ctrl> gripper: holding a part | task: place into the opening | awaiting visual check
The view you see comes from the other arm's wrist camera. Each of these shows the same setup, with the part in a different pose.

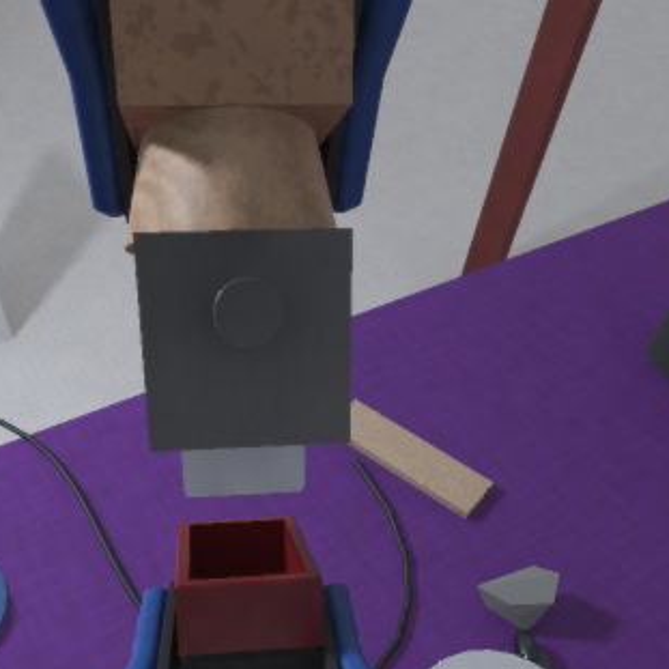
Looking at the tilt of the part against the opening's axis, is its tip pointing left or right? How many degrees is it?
0°
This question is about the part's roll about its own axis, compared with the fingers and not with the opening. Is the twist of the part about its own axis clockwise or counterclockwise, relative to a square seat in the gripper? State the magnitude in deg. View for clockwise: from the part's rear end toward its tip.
0°
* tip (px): (239, 473)
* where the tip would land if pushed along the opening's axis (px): (242, 546)

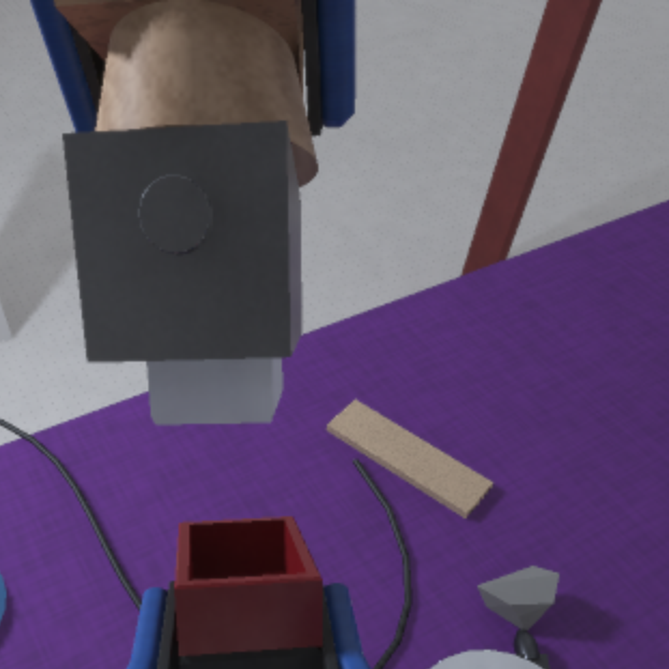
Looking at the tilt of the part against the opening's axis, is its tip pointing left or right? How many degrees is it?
0°
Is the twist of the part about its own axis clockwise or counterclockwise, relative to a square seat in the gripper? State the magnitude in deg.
counterclockwise, 4°
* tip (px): (224, 409)
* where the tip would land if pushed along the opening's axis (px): (230, 544)

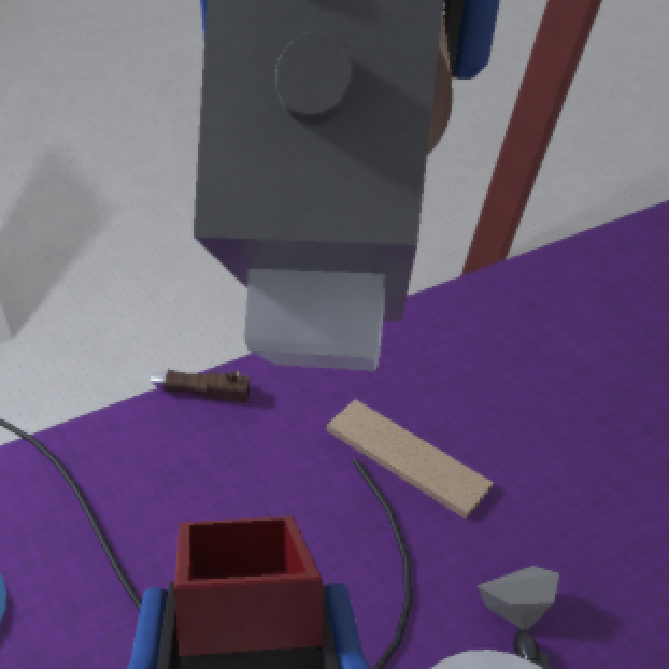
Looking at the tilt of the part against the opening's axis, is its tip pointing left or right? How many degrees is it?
left, 6°
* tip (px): (318, 361)
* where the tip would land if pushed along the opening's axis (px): (318, 553)
